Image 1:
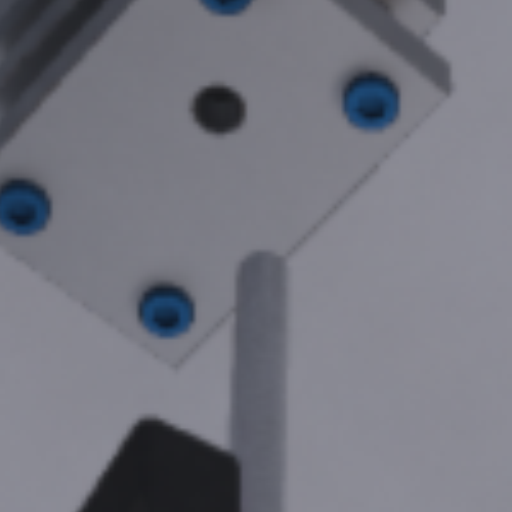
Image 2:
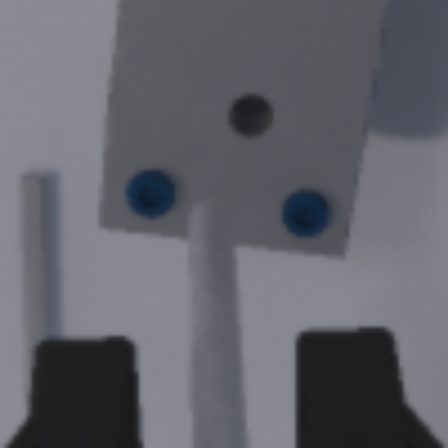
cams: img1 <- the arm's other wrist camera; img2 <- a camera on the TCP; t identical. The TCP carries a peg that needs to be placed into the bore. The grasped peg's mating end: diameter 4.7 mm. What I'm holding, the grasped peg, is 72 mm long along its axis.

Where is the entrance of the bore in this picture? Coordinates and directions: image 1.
(218, 110)
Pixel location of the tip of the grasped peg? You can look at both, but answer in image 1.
(263, 273)
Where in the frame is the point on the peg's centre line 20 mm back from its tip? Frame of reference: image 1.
(258, 402)
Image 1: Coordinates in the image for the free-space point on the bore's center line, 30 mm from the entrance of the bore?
(206, 273)
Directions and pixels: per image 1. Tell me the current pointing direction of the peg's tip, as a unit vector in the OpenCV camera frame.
[-0.05, -0.62, 0.78]
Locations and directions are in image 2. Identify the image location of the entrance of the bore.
(251, 116)
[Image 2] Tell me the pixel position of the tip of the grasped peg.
(211, 220)
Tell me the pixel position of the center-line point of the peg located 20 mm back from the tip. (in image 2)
(214, 304)
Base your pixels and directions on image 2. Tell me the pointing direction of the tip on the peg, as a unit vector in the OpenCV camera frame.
[-0.10, -0.48, 0.87]
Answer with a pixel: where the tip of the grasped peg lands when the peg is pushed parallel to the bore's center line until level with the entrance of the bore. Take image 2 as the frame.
(207, 126)
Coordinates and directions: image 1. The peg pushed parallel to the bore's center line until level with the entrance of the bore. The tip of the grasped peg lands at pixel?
(269, 127)
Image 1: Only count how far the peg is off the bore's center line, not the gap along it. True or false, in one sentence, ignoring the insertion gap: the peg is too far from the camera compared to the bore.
True, it is too far from the camera.
